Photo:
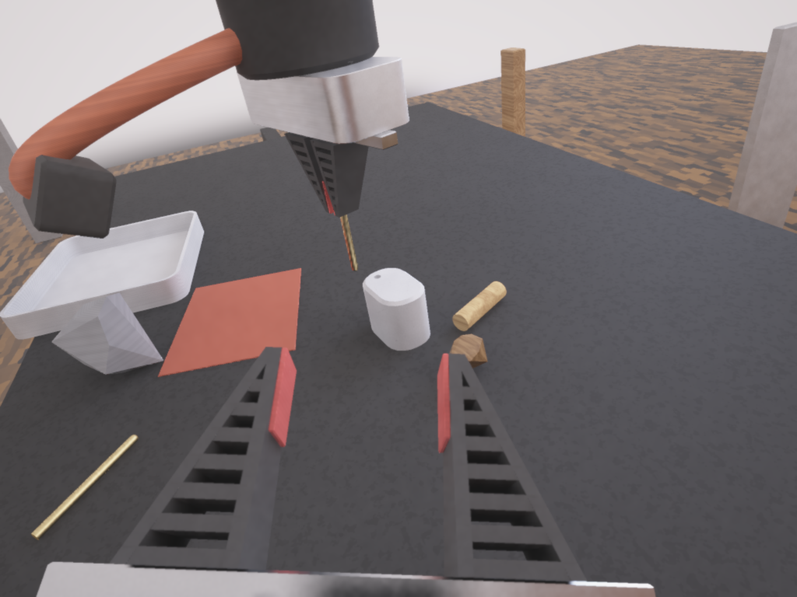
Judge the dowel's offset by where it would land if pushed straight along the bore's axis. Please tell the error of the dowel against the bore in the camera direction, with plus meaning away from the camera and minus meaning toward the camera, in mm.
+12 mm
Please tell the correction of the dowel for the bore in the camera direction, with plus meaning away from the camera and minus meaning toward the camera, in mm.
-12 mm
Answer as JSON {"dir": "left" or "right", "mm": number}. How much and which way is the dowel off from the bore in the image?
{"dir": "left", "mm": 12}
